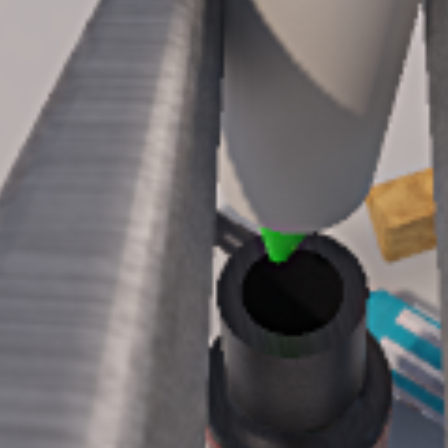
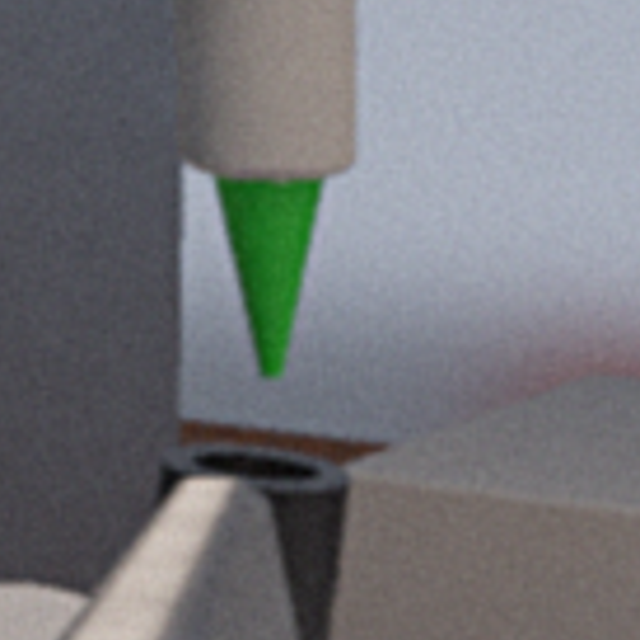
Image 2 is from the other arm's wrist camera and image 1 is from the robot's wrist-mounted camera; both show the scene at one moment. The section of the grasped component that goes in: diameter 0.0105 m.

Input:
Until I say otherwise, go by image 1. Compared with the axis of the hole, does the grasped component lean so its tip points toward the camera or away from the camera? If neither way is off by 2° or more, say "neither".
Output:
Away

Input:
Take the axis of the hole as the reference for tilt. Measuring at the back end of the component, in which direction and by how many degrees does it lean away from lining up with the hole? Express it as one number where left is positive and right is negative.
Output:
-5°
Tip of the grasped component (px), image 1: [278, 253]
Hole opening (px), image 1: [292, 291]
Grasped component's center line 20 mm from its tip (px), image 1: [293, 163]
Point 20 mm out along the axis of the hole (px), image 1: [289, 193]
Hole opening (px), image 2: [257, 466]
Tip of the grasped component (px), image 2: [271, 376]
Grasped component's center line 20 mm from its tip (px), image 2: [268, 161]
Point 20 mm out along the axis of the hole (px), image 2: [282, 253]
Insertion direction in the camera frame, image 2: [-0.16, 0.97, 0.19]
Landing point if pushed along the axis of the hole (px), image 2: [261, 464]
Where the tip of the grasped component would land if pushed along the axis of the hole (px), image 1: [280, 291]
